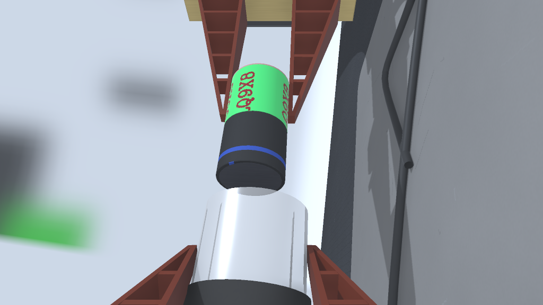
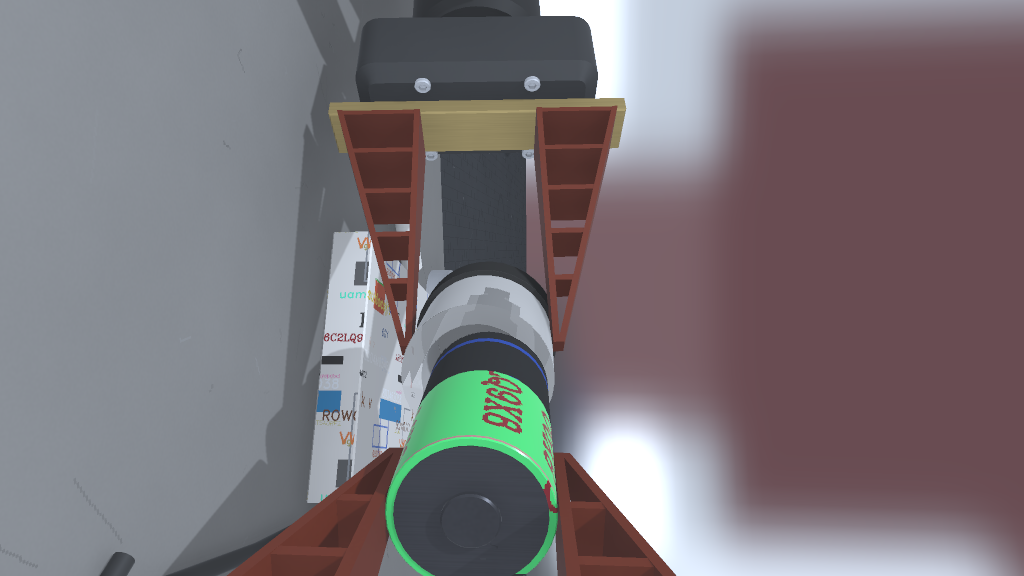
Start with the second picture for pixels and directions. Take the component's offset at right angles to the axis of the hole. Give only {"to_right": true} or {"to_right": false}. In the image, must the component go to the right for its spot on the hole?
{"to_right": false}
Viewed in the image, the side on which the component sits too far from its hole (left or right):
Right
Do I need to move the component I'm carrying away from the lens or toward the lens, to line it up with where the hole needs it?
I need to move it away from the lens.
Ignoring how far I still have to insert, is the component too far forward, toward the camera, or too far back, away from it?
It's too far forward.
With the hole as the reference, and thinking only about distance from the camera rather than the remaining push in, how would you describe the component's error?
Closer to the camera than the target
